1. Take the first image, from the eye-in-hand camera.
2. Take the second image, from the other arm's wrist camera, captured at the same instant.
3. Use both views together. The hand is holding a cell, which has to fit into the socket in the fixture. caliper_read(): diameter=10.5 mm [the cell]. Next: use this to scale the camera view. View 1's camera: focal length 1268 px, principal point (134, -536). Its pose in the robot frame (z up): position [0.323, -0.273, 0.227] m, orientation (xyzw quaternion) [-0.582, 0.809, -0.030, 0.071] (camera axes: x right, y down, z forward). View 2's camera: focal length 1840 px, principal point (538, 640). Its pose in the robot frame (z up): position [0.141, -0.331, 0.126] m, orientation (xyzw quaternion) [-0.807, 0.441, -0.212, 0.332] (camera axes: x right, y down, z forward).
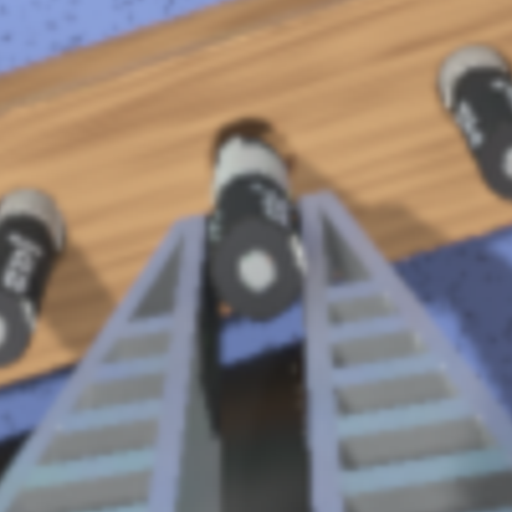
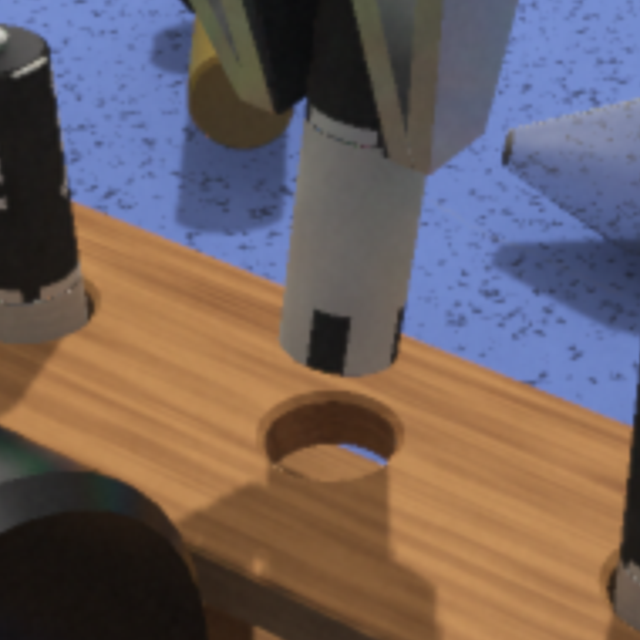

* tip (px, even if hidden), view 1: (250, 176)
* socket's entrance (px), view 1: (251, 161)
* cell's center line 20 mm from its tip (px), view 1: (253, 212)
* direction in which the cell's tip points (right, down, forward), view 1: [0.07, 0.30, 0.95]
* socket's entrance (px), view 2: (330, 434)
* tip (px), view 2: (338, 348)
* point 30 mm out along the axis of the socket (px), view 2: (319, 131)
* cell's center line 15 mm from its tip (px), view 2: (360, 190)
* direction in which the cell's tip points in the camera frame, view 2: [-0.19, 0.78, 0.60]
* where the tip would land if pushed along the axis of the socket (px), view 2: (340, 427)
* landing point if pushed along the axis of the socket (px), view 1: (249, 152)
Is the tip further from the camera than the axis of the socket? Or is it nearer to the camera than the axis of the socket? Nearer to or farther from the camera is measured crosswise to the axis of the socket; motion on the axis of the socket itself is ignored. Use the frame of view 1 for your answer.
nearer
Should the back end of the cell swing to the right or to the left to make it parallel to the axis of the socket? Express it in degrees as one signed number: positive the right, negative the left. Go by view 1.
-1
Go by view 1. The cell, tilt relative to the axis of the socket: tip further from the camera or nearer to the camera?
further
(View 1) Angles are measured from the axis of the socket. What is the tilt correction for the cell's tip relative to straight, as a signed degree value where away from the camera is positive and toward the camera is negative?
-10°
